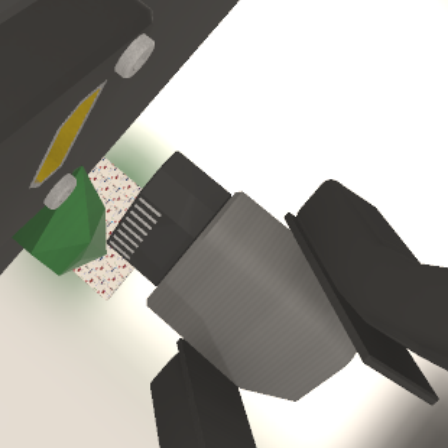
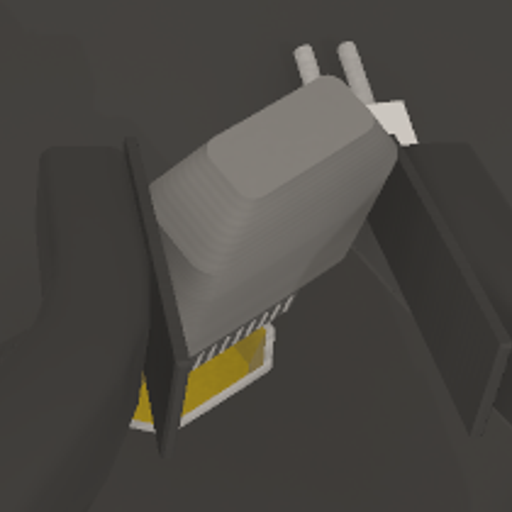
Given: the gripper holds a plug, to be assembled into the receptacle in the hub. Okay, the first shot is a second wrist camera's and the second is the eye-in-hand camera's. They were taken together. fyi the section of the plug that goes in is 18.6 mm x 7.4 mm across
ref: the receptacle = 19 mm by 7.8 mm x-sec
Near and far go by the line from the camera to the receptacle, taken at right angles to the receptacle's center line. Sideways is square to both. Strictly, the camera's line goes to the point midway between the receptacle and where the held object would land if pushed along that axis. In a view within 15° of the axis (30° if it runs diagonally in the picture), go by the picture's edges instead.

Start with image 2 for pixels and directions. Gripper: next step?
It's lined up and straight, so push it straight in.
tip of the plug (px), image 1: (136, 202)
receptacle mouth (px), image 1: (63, 142)
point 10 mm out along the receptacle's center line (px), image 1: (117, 188)
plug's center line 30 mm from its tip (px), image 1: (315, 355)
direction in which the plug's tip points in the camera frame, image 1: [-0.75, -0.62, 0.23]
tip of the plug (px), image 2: (216, 314)
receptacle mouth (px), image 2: (194, 368)
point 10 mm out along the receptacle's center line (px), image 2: (211, 328)
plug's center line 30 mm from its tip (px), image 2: (286, 149)
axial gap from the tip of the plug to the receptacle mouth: 13 mm
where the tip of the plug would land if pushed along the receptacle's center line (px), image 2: (192, 367)
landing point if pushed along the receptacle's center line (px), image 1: (64, 141)

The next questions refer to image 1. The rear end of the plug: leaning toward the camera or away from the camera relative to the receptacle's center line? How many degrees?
0°
